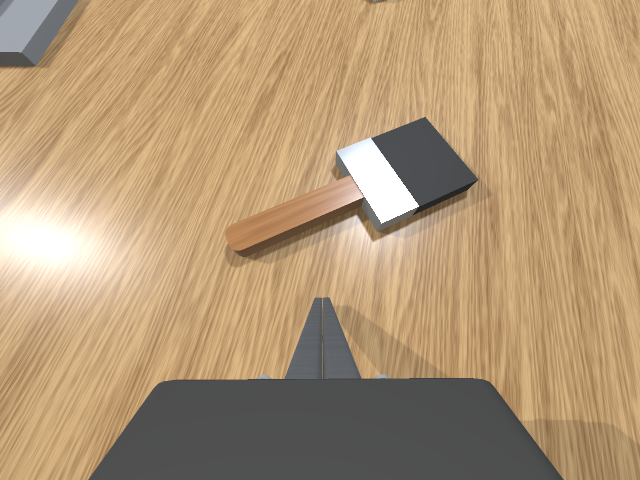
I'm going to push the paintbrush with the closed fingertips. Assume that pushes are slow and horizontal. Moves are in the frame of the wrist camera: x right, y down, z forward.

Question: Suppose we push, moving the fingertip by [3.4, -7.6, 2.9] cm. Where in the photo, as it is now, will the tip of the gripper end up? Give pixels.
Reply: [372, 175]

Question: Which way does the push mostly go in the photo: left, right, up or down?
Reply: up

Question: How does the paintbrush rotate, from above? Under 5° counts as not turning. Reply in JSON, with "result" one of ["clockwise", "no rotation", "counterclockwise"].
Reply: {"result": "no rotation"}

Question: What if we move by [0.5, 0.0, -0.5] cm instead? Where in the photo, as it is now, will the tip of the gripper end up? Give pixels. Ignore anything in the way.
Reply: [331, 302]

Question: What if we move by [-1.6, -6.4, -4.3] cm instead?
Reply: [279, 156]

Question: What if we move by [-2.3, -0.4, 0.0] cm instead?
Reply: [279, 292]

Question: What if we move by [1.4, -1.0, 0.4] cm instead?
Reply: [347, 280]
